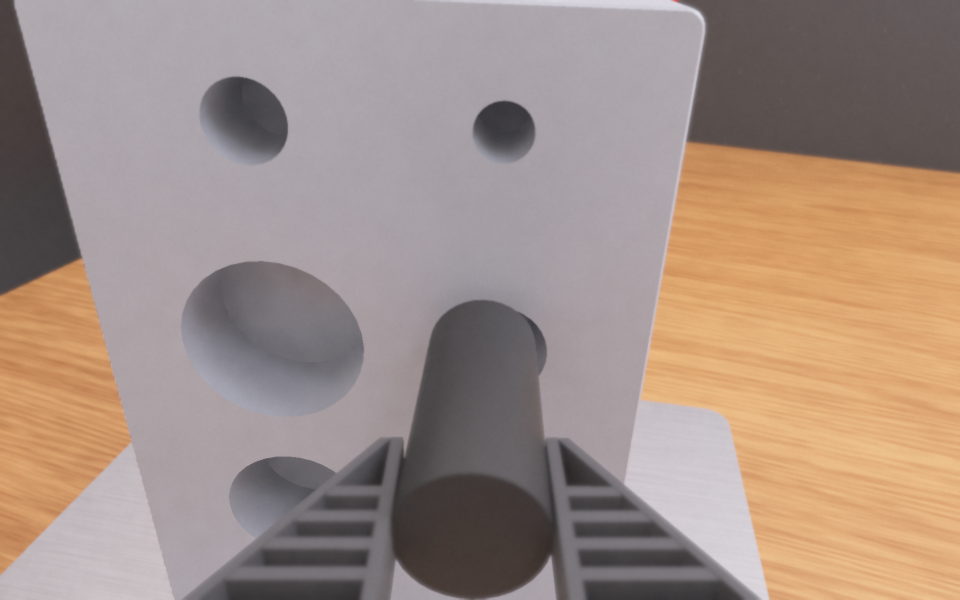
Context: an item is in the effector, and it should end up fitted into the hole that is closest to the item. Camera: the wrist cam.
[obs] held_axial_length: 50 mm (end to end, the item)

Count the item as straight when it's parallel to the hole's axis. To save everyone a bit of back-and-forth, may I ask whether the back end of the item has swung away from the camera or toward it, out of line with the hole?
Toward
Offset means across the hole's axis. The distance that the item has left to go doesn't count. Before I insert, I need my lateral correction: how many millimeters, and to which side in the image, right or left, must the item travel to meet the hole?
2.2 mm, right
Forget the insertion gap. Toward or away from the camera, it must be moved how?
Away from the camera
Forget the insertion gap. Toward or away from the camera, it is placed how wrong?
Too much toward the camera
